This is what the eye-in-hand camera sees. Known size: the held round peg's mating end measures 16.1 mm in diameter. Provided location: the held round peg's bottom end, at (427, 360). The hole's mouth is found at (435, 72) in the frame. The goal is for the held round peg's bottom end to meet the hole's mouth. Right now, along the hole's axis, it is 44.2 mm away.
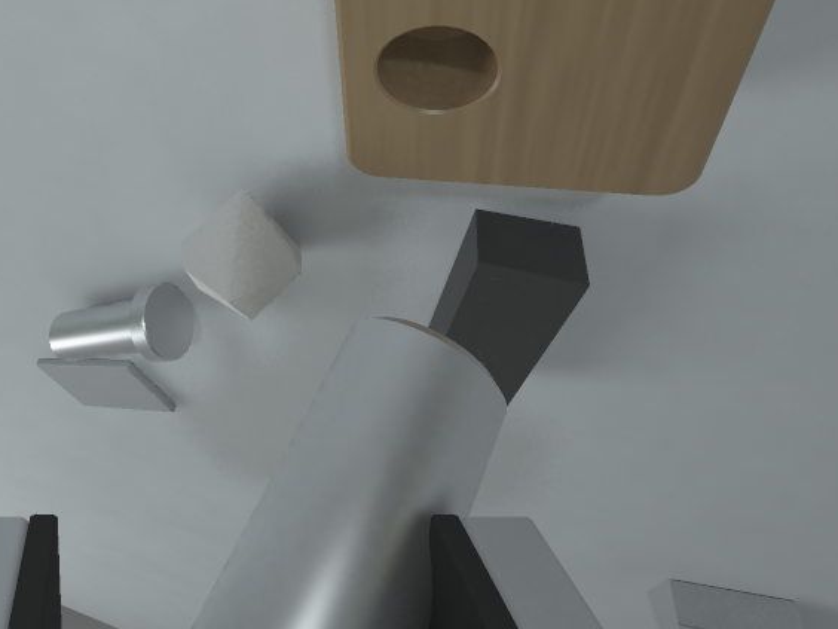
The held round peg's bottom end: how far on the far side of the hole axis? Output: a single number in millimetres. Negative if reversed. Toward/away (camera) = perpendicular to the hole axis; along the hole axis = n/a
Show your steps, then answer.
Tip at (427, 360), hole at (435, 72)
Gap along the axis ≈ 44.2 mm
Pushed straight in, it lands at (432, 81)
Its miss has a component of 9.0 px farther from the camera
Scale that way ≈ 5.05 px/mm
Offset = 9.0 / 5.05 = 1.8 mm
=> +1.8

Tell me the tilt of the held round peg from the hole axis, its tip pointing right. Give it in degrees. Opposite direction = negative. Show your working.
Tip at (427, 360)
20 mm back along its center line: (344, 545)
If it were straight, that would be at (423, 581)
The difference has a component of 82.9 px left
At about 12.49 px/mm, that's 82.9 / 12.49 = 6.6 mm
Its tail end leans asin(6.6 / 20) = 19° that way, so its tip points right
=> +19

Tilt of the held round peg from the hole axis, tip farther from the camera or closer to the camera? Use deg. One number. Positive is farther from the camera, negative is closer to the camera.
0
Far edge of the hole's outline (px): (434, 112)
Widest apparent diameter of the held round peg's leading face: 146 px
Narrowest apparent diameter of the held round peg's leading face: 55 px
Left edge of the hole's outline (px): (376, 72)
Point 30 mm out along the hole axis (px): (433, 239)
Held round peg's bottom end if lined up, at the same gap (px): (431, 352)
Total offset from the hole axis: 1.8 mm
